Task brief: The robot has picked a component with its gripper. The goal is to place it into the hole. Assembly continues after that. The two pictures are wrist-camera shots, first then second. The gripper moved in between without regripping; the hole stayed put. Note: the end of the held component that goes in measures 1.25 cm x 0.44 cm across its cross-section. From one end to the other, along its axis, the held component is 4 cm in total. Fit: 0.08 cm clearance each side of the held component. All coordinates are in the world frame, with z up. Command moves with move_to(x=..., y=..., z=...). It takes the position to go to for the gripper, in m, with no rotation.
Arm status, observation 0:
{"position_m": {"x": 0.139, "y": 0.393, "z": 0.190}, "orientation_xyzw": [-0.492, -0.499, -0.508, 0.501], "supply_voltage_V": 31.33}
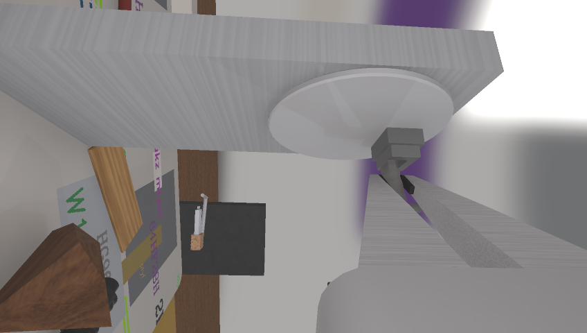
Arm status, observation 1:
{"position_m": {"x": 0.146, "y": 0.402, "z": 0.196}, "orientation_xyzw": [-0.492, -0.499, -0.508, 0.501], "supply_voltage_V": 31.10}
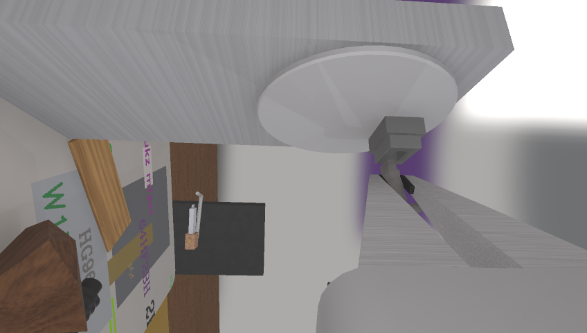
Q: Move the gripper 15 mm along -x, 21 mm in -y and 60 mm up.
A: move_to(x=0.131, y=0.381, z=0.256)
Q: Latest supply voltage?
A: 31.10 V
